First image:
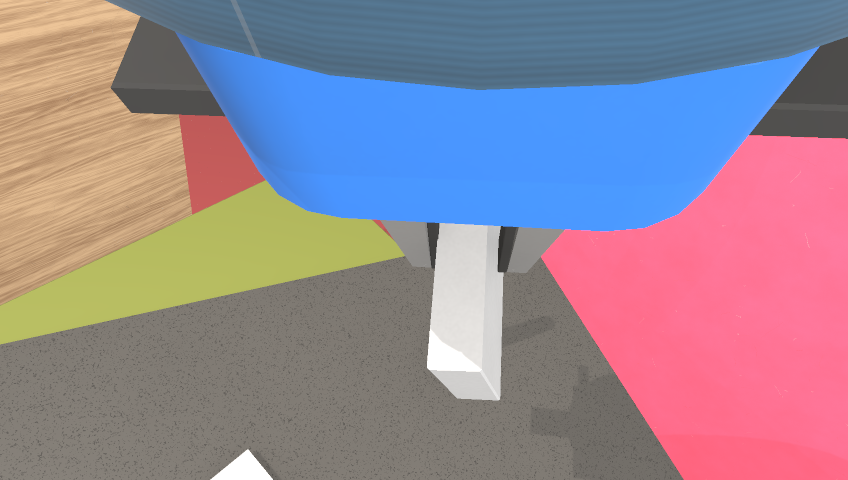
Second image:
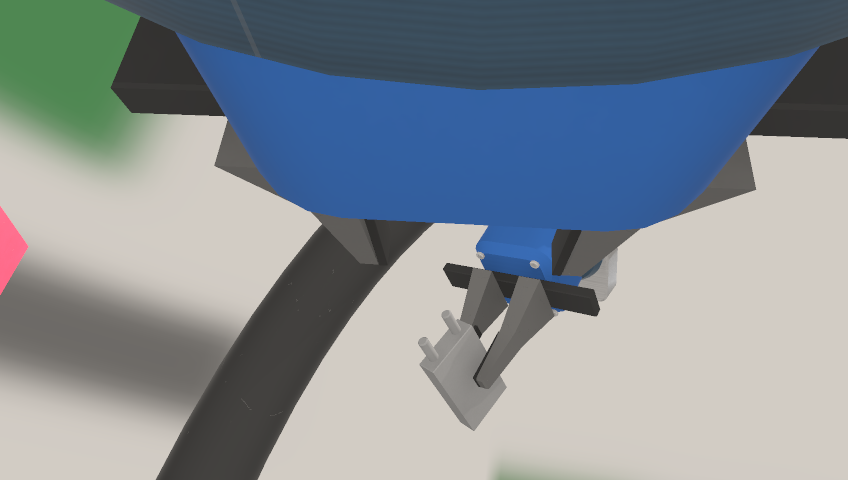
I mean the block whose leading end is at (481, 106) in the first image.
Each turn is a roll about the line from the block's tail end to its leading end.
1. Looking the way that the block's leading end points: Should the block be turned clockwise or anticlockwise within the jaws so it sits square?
Clockwise
